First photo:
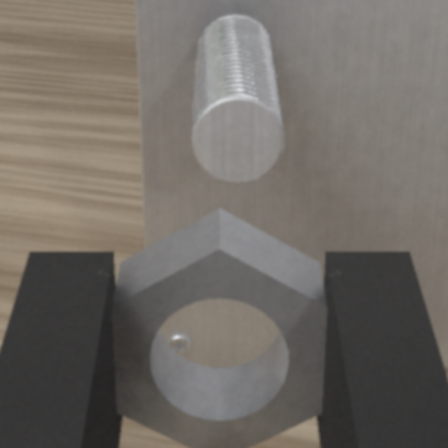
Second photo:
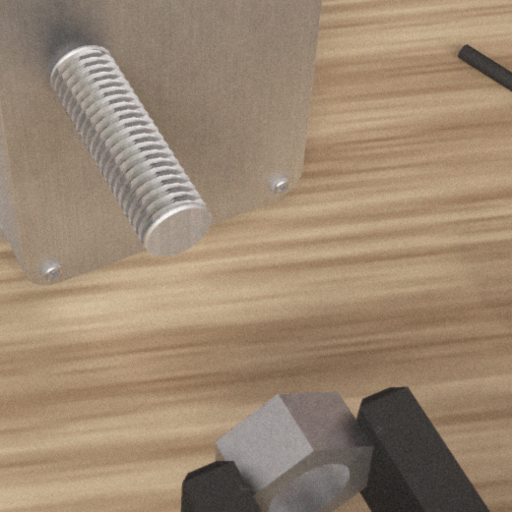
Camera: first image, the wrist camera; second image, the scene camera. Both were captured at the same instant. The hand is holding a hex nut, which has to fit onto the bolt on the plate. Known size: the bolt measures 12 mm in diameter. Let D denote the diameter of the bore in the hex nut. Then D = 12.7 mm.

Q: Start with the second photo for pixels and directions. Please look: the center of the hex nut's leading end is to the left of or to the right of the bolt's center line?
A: left

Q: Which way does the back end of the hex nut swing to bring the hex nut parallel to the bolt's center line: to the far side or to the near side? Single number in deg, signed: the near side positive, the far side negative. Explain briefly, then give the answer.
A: If it were straight, the hex nut would be seen about 66° from end-on
It's seen about 63° from end-on
Its back end leans 66 - 63 = 3° to the near side, so its leading end points to the far side
Answer: -3

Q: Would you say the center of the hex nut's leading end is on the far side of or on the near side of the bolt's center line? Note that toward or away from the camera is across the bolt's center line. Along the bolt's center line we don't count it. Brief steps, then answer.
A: The second photo: leading end at (274, 436), bolt at (179, 232)
The first photo: leading end at (220, 312), bolt at (238, 141)
Let g be the gap along the axis, d the offset away from the second photo's camera, and s the offset to the right in the second photo
s ≈ -3.4 mm
In the second photo it looks 31.9 mm out along the axis: 0.83 g + 0.55 d + 0.01 s = 31.9
In the first photo it looks 16.5 mm out along the axis: 0.35 g + 0.9 d - 0.25 s = 16.5
Solving: g = 36.3 mm, d = 3.3 mm
Answer: far side
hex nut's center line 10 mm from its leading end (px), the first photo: (219, 360)
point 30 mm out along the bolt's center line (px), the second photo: (269, 382)
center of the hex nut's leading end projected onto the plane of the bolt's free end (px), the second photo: (166, 253)
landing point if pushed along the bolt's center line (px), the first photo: (220, 173)

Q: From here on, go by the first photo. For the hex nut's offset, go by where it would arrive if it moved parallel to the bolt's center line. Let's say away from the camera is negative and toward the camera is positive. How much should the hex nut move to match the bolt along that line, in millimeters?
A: +4.2 mm

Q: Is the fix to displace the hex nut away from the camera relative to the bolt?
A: No
